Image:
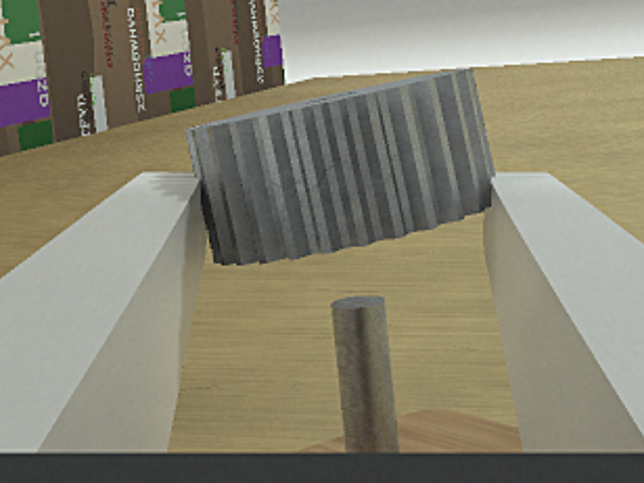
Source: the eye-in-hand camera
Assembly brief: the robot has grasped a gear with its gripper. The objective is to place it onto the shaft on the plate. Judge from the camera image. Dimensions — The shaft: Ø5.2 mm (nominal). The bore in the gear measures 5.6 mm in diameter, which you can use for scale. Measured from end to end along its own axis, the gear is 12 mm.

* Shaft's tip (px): (357, 301)
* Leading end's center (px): (356, 229)
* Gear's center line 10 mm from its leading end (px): (333, 121)
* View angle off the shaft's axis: 77.3°
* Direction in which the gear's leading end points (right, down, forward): [0.21, 0.98, 0.04]
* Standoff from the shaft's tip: 8.2 mm
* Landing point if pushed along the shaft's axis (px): (365, 317)
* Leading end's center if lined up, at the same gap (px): (349, 217)
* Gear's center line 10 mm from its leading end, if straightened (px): (346, 119)
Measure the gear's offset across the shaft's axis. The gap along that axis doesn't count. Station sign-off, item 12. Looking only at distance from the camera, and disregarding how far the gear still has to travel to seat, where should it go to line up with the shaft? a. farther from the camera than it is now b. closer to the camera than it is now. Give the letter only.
a
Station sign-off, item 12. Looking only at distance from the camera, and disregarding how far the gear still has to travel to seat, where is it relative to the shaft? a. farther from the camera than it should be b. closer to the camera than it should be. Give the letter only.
b
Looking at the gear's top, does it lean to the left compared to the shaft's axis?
Yes
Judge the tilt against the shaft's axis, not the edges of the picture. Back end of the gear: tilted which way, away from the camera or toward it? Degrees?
Away from the camera, 3.6°
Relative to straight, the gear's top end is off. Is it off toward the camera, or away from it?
away
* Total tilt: 7.5°
